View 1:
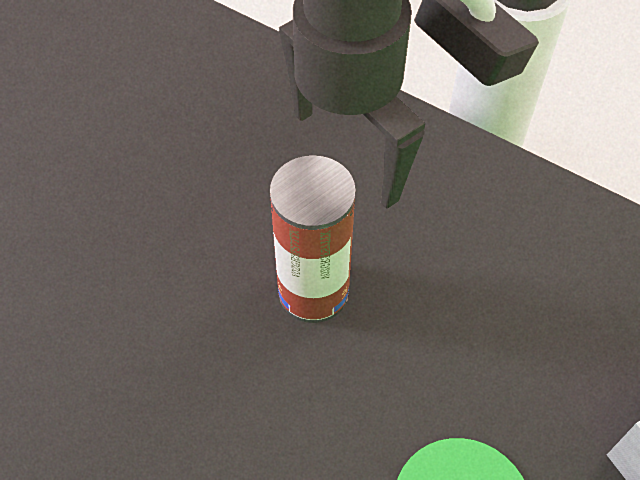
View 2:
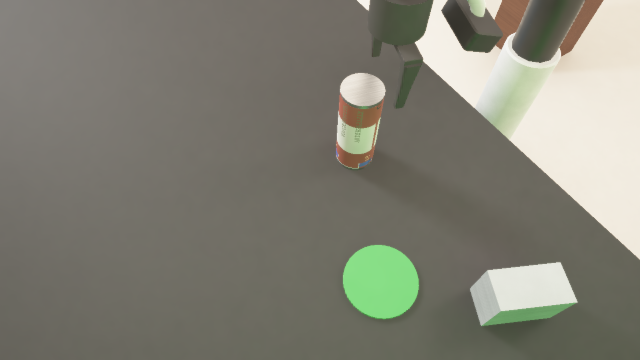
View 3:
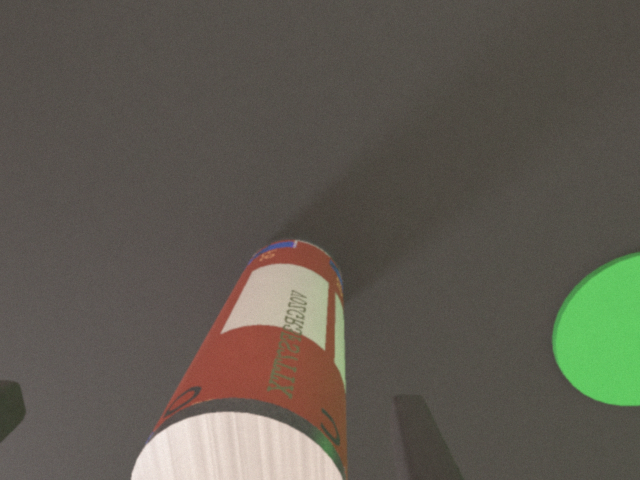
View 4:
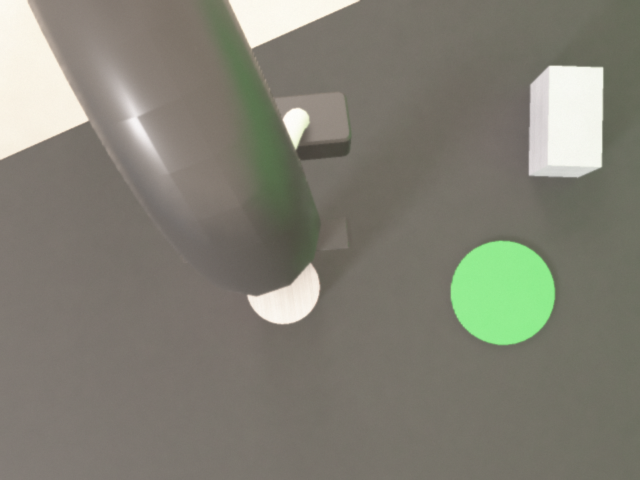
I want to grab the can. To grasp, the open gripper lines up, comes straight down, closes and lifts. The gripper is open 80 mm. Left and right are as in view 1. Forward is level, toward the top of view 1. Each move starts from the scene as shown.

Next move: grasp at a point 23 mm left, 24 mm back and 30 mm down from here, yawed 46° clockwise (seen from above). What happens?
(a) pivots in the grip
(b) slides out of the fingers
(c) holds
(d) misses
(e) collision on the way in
c

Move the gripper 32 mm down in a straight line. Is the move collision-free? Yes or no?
Yes

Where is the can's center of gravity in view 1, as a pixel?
[313, 245]

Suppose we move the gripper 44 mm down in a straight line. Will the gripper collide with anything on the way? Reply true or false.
false

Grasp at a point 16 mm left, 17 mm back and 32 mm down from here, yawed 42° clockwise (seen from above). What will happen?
It's held firmly, and lifts cleanly.

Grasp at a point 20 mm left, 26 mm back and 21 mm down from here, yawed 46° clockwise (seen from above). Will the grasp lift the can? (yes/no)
yes
